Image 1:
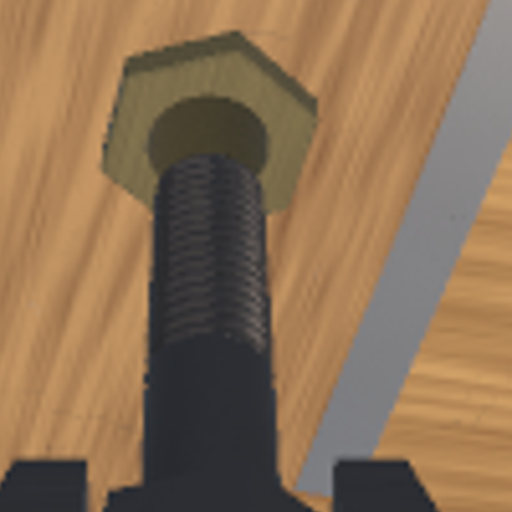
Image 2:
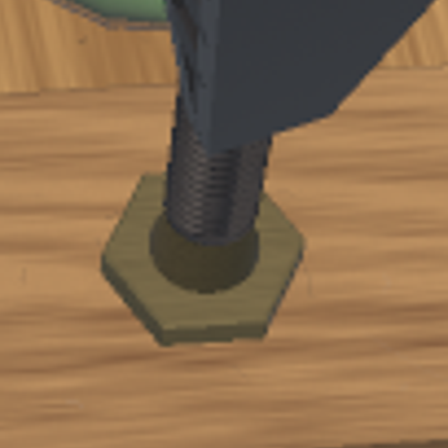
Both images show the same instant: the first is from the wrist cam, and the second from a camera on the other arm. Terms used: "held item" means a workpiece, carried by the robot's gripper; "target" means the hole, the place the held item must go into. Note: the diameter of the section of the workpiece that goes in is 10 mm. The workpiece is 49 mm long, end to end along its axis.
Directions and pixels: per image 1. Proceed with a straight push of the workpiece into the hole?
Yes. It's lined up and straight, so guide it straight in.
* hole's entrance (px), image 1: (208,147)
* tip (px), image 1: (208,196)
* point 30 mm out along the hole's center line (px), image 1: (207,366)
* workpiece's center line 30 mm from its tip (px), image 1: (210,442)
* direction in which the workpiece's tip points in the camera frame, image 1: [0.00, -0.51, 0.86]
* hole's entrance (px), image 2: (204,245)
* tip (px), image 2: (210,205)
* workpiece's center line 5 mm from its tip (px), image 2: (214,180)
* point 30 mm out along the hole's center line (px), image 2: (229,84)
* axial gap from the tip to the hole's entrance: 7.9 mm
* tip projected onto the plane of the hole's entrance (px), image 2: (204,245)
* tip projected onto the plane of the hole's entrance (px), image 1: (208,147)

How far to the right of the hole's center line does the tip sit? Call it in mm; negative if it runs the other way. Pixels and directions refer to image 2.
0.0

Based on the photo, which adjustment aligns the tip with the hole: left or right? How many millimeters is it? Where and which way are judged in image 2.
0.0 mm

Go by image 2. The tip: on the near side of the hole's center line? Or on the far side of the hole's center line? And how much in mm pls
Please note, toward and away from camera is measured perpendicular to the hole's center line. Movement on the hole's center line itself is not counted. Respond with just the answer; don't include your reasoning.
0.0 mm
